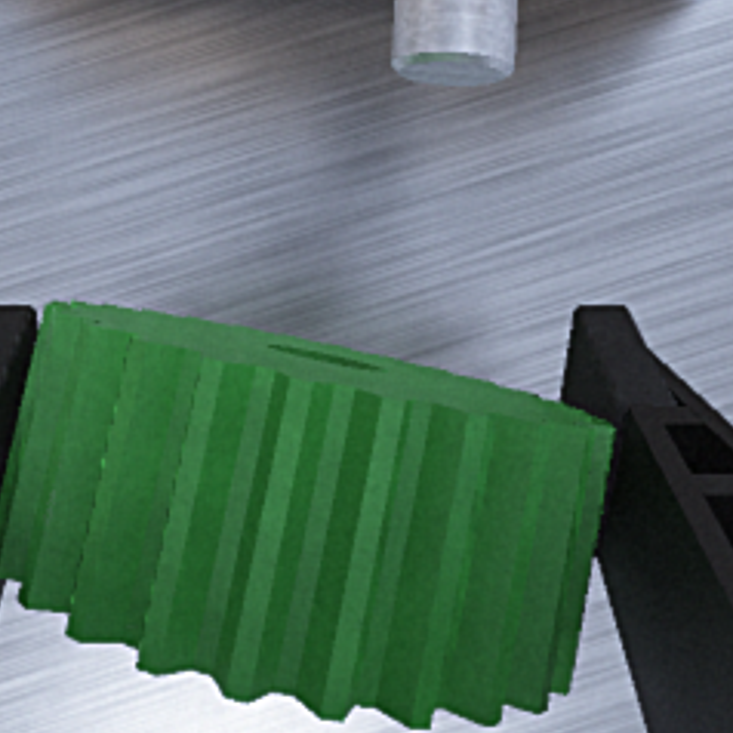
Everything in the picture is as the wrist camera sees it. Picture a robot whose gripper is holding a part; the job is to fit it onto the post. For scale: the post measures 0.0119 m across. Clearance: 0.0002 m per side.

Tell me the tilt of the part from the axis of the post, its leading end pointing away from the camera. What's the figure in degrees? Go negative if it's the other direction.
1

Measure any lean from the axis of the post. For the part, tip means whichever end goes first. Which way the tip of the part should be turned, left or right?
It should be turned to the left.

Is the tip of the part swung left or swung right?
It's swung right.

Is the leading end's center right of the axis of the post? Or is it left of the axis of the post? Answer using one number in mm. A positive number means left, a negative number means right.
10

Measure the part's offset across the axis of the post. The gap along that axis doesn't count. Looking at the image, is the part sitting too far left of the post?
Yes

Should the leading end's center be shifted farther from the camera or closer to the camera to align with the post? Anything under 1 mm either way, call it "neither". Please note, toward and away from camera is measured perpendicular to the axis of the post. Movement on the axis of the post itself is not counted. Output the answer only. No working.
closer

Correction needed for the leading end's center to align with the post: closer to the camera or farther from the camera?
closer
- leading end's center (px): (327, 358)
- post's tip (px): (451, 74)
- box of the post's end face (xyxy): [398, 62, 505, 86]
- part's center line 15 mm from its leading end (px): (296, 507)
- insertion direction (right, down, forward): [0.07, -0.99, 0.10]
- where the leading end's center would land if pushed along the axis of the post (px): (346, 81)
